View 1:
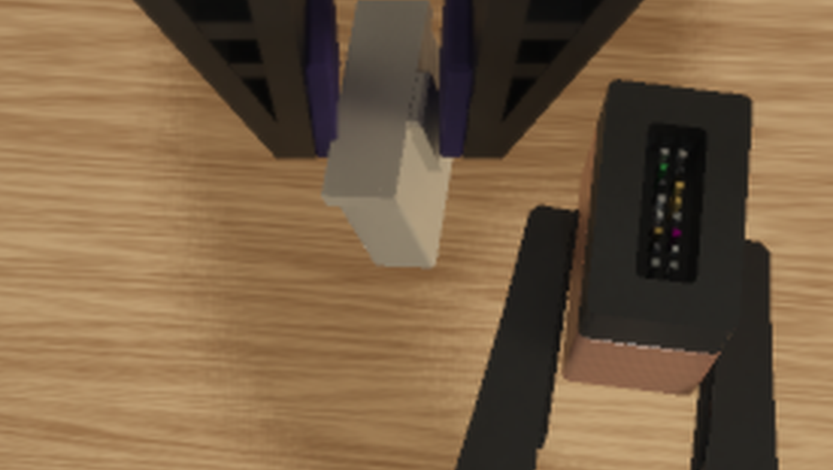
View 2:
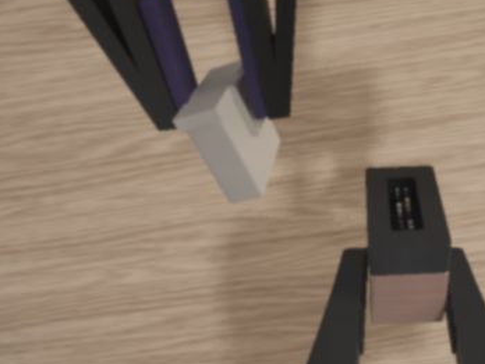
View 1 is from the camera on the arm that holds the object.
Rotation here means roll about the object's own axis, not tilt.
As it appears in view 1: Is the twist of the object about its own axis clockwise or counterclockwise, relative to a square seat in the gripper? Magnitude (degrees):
Clockwise, 9°
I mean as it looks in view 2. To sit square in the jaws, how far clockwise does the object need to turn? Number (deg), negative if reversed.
-9
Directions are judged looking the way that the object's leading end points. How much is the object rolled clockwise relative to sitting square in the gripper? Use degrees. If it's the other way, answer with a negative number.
9
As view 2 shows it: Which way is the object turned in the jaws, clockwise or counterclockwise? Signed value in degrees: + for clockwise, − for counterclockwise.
9
